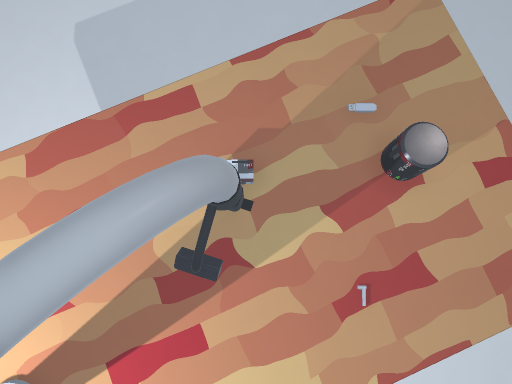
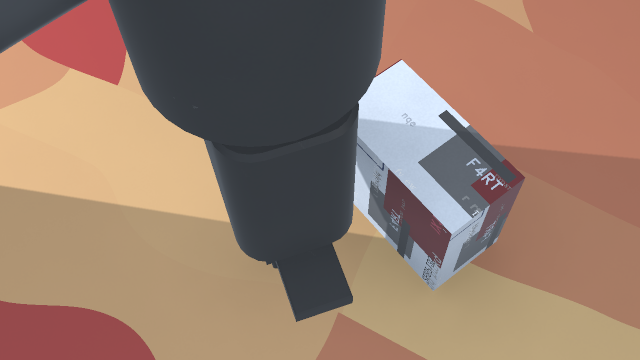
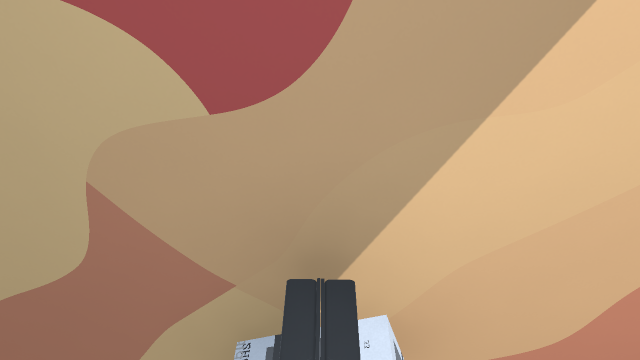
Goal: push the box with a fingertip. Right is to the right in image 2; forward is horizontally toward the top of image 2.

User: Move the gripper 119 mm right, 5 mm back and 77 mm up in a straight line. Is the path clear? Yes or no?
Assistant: No
